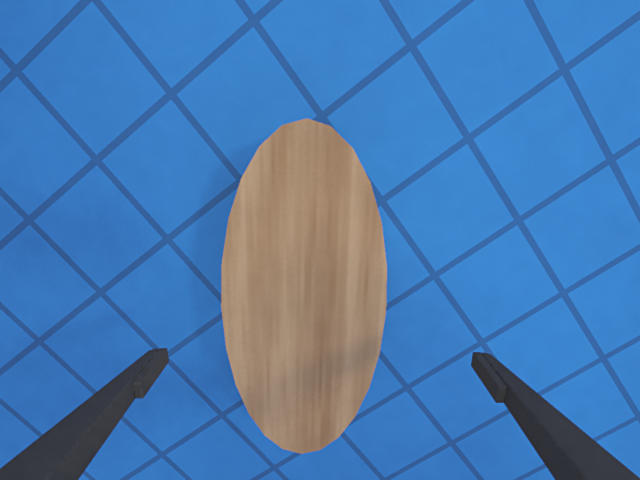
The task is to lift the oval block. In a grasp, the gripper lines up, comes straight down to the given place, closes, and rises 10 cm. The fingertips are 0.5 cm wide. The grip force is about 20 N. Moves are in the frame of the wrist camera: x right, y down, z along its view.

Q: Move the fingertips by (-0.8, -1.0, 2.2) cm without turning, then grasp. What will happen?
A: The fingers miss it, and close on air.

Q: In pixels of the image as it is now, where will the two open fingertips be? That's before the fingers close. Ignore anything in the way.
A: (172, 308) and (423, 311)

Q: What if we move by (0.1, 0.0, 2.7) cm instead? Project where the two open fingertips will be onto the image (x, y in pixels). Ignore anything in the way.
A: (201, 331) and (442, 334)

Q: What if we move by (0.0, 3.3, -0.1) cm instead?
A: (167, 464) and (472, 468)

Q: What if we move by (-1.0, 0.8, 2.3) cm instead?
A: (168, 355) and (417, 358)

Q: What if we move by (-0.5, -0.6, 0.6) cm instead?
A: (162, 330) and (448, 333)

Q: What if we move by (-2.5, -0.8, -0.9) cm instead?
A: (64, 335) and (393, 339)

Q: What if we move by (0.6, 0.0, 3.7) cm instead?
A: (223, 324) and (446, 327)
